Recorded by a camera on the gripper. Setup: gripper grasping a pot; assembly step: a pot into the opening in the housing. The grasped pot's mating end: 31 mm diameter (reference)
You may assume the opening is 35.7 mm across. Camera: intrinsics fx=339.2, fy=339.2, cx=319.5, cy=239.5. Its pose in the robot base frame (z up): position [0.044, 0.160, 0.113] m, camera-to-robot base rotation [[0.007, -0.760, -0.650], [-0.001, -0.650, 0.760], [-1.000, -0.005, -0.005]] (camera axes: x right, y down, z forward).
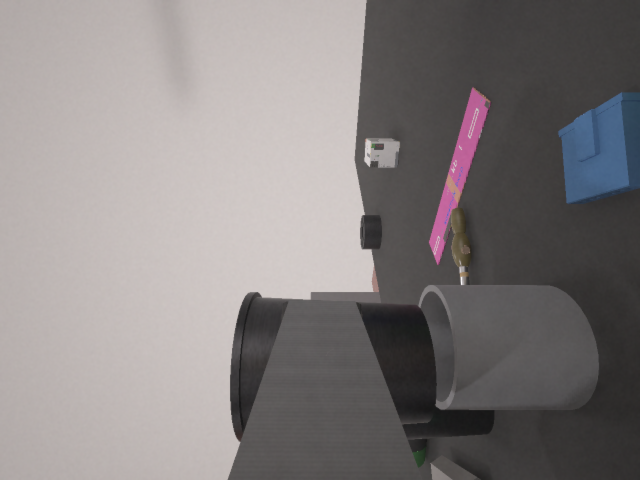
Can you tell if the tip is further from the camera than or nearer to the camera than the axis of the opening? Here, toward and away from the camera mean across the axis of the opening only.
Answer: nearer
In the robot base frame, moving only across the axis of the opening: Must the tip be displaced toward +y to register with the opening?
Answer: yes
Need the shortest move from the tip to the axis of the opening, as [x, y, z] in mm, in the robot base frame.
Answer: [-13.6, 13.9, 0.0]
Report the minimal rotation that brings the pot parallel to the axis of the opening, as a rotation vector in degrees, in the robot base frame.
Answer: [0, 1, 0]
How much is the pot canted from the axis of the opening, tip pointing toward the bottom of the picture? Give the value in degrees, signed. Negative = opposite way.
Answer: -1
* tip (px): (418, 360)
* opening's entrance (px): (433, 344)
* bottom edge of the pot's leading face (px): (424, 421)
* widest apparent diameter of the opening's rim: 111 px
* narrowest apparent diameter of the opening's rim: 35 px
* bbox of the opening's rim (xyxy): [418, 291, 454, 401]
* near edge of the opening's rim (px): (453, 342)
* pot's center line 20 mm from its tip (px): (347, 360)
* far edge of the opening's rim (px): (418, 344)
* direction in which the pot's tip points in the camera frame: [1.00, -0.01, -0.01]
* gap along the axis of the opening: 0.0109 m
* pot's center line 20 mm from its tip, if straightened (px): (348, 360)
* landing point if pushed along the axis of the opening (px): (456, 360)
